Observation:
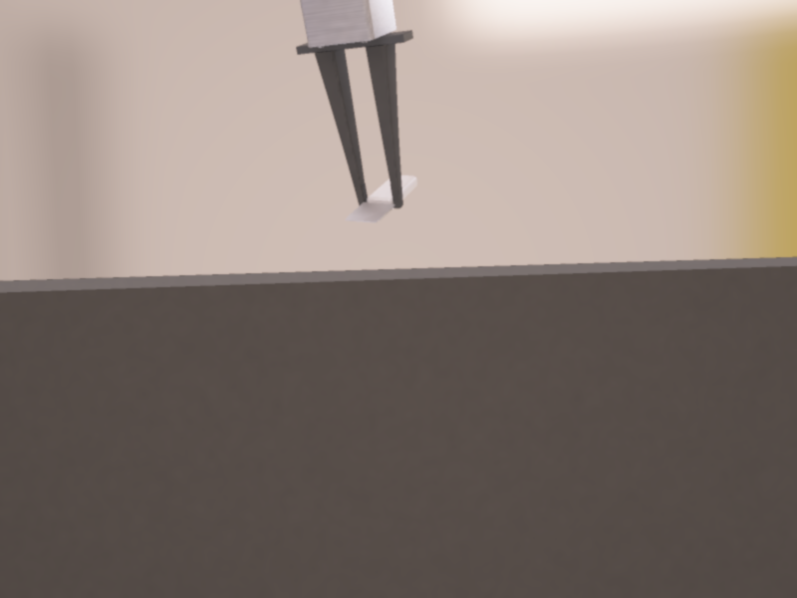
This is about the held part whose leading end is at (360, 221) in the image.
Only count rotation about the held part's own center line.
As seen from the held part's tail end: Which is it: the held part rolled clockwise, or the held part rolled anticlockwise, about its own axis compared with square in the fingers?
anticlockwise

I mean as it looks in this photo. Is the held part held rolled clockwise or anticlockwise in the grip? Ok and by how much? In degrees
6° clockwise

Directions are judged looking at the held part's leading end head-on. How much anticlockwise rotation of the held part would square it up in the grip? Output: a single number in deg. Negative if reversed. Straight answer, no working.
+6

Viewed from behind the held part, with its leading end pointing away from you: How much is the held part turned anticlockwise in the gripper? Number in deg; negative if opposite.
+6
